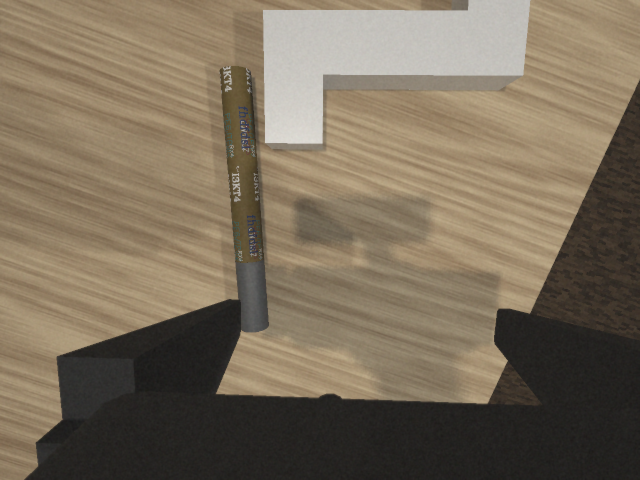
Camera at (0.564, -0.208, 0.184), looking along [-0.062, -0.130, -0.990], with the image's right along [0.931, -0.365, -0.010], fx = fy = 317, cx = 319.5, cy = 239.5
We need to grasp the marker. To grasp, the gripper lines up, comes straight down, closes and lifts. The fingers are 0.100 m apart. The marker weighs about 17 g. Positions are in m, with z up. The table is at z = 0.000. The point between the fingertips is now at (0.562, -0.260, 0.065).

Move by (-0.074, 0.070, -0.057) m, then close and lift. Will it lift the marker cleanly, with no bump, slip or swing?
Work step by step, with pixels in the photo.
Open fingertips: (96, 210) and (275, 216)
Their height above the table: 0.008 m
Way in: clear.
The fingers overlap it by 0.008 m from their tips.
Width at the pads: 0.016 m
Once gripped, the pads press on it head-on.
Weight: about 17 g
Center of mass: (245, 207), 0.004 m horizontally from the middle of where it's gripped
The pads can hold that.
Answer: Yes.

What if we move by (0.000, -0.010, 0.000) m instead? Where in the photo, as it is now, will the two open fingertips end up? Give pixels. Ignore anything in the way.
(250, 338) and (502, 347)

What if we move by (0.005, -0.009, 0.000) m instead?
(261, 331) and (514, 340)

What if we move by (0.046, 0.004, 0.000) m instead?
(347, 265) and (609, 274)

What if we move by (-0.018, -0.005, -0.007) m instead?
(210, 335) and (448, 343)
